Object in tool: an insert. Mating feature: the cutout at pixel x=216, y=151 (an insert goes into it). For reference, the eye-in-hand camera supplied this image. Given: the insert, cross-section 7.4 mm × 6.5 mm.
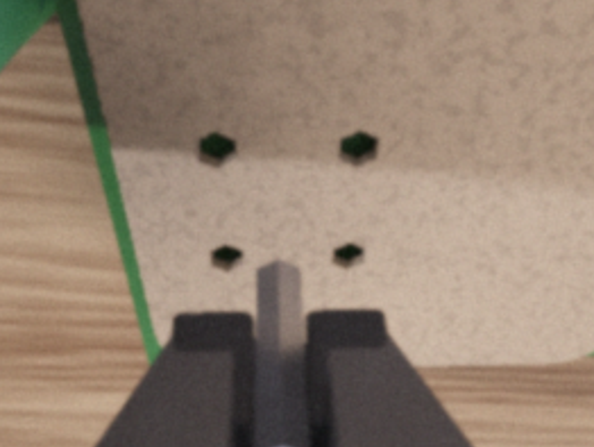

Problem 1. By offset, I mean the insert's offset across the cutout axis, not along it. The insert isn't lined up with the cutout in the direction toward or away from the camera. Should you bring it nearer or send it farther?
Nearer
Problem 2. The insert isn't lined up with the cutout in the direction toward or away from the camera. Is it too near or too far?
Too far
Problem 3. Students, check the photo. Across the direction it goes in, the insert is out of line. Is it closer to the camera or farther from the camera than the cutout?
Farther
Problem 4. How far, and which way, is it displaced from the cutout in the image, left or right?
10.4 mm right
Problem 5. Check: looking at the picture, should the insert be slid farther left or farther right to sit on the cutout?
Farther left
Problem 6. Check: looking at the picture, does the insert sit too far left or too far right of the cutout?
Too far right
